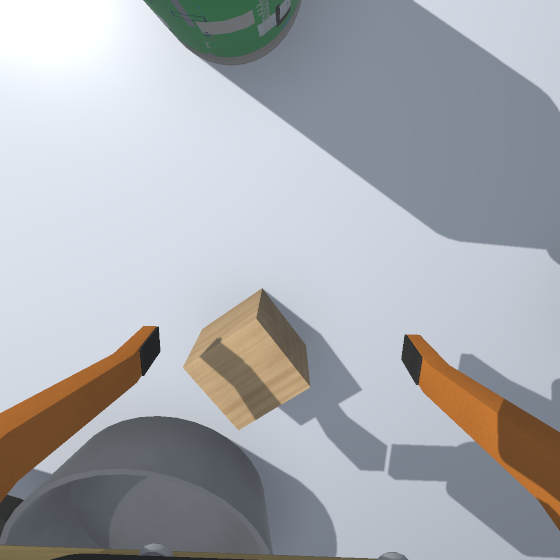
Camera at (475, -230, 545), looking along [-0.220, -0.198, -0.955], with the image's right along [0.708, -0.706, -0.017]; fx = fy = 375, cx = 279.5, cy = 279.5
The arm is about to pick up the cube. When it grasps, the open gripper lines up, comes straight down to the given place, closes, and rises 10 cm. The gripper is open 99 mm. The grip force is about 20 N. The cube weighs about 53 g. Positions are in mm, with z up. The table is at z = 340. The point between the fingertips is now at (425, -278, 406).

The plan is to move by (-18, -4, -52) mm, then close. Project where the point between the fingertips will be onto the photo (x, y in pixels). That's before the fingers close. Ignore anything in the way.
(264, 325)

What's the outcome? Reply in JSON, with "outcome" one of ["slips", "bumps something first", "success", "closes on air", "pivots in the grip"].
{"outcome": "slips"}

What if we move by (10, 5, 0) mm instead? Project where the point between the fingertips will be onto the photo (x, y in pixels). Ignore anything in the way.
(291, 319)

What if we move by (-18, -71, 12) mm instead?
(368, 492)

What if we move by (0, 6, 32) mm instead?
(266, 376)

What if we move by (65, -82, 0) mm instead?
(531, 372)
